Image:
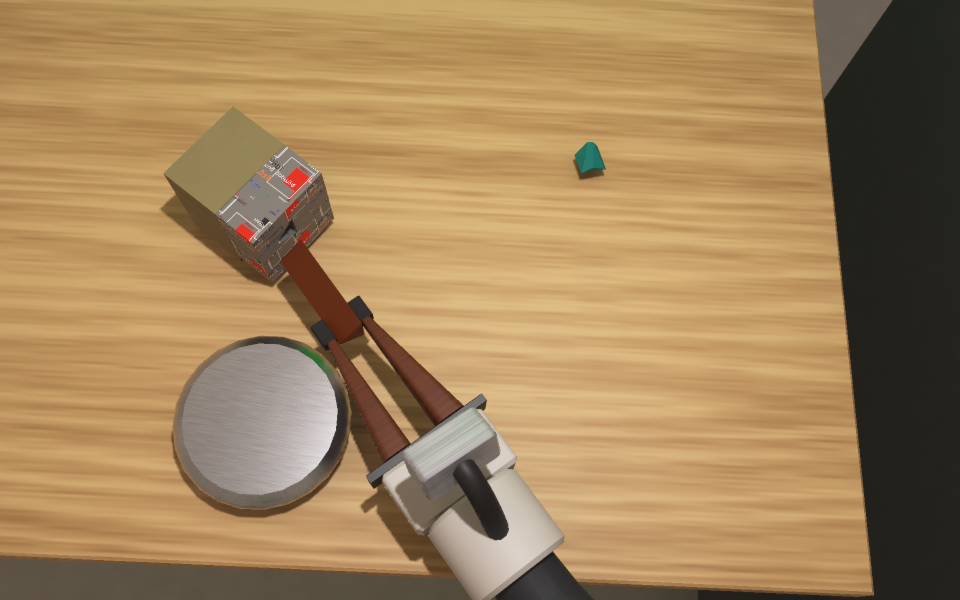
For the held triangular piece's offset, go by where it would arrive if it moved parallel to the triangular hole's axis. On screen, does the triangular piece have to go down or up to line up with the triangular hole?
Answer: Up
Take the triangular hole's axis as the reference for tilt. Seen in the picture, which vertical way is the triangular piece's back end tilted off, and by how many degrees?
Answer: Down, 15°
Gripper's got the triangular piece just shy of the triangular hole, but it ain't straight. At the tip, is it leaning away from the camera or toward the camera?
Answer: Away
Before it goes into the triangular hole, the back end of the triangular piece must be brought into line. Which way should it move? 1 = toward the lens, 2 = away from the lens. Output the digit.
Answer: 2
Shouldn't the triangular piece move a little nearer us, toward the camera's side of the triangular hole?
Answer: No
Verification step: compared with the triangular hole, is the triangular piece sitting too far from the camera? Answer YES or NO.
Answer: NO
